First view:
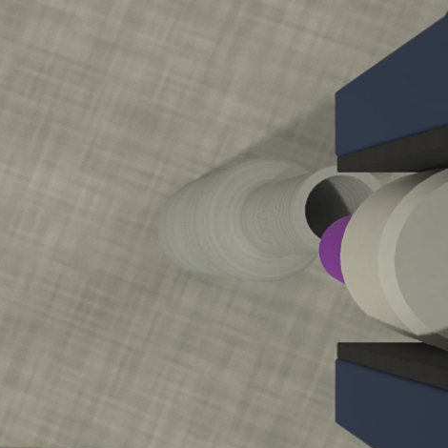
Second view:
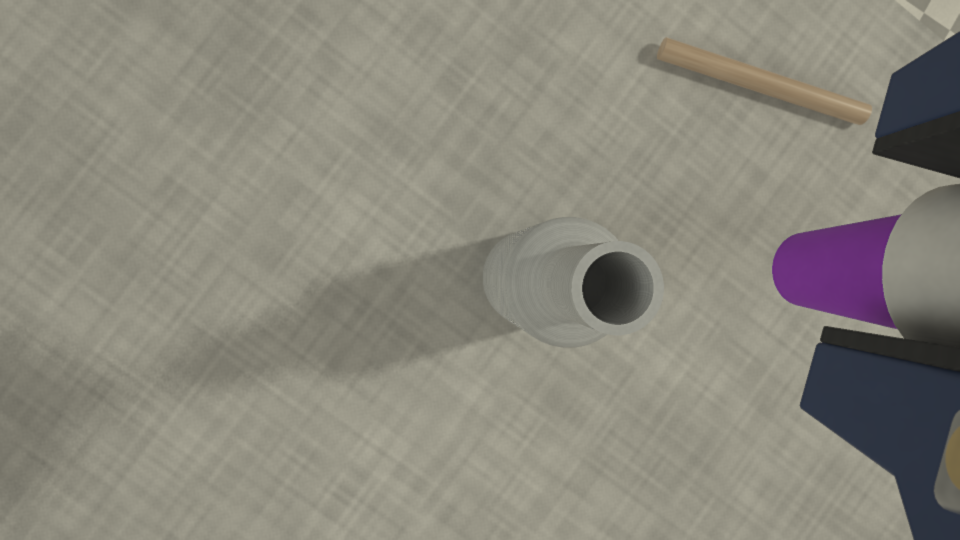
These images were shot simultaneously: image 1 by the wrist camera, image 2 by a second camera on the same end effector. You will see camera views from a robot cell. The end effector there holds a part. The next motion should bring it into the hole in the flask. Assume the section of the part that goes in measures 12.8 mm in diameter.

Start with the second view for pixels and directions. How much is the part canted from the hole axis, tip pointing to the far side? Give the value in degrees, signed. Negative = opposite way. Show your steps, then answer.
Tip at (804, 269)
20 mm back along its center line: (945, 273)
If it were straight, that would be at (922, 270)
The difference has a component of 24.9 px to the far side
At about 9.09 px/mm, that's 24.9 / 9.09 = 2.7 mm
Its back end leans asin(2.7 / 20) = 8° that way, so its tip points to the near side
So: -8
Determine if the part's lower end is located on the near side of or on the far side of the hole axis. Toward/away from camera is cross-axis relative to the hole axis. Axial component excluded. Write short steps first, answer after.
The second view: tip at (804, 269), hole at (618, 288)
The first view: tip at (357, 250), hole at (341, 210)
Let g be the gap along the axis, d the offset away from the second view's camera, and s the offset downward in the second view
s ≈ -4.6 mm
In the second view it looks 23.9 mm out along the axis: 0.3 g + 0.95 d + 0.06 s = 23.9
In the first view it looks 1.4 mm out along the axis: 0.44 g - 0.9 d - 0.08 s = 1.4
Solving: g = 33.1 mm, d = 15.0 mm
So: Far side
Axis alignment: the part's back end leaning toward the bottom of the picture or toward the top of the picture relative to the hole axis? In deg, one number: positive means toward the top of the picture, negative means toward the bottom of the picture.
0
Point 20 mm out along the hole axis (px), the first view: (403, 202)
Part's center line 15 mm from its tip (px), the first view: (406, 253)
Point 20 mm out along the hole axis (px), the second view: (658, 293)
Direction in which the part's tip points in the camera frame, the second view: [-0.22, -0.02, 0.97]
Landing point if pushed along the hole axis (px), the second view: (697, 268)
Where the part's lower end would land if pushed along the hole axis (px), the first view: (268, 249)
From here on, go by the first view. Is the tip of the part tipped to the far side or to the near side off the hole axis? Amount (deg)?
Far side, 8 degrees
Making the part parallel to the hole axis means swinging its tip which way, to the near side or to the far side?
Near side
